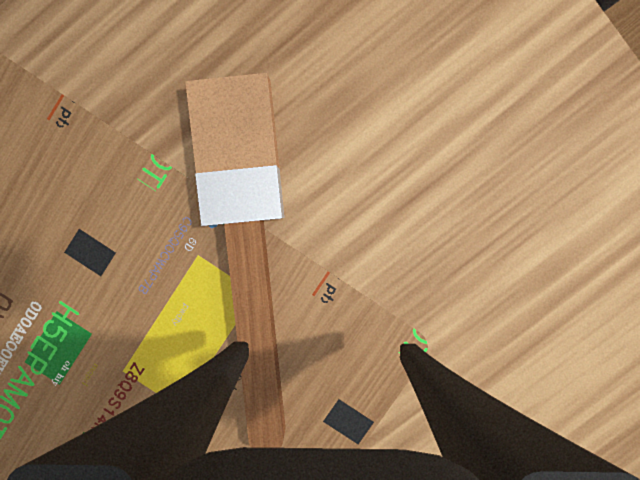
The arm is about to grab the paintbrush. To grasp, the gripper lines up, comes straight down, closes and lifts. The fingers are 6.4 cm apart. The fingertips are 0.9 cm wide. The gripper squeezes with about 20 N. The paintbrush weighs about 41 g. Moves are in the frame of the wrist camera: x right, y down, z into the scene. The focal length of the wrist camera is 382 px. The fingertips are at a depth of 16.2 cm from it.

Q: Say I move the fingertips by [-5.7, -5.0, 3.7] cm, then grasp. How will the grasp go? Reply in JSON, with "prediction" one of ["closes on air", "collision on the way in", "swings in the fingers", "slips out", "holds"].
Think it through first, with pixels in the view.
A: Open fingertips: [152, 234] and [275, 235]
Their height above the table: 0.5 cm
Way in: clear.
The fingers overlap it by 0.7 cm from their tips.
Width at the pads: 1.7 cm
Once gripped, the pads press on it head-on.
Weight: about 41 g
Center of mass: [245, 235], 0.0 cm horizontally from the middle of where it's gripped
The pads can hold that.
Answer: {"prediction": "holds"}
